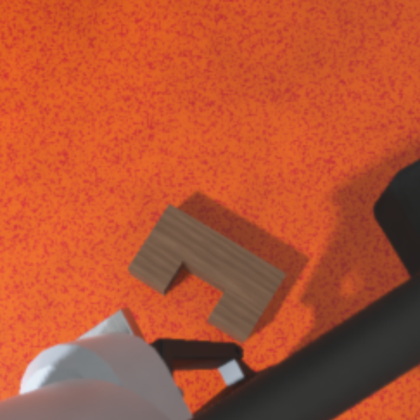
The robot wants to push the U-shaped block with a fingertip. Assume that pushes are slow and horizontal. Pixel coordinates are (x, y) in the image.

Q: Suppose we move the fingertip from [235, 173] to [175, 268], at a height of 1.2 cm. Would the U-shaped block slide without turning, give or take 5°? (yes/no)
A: no
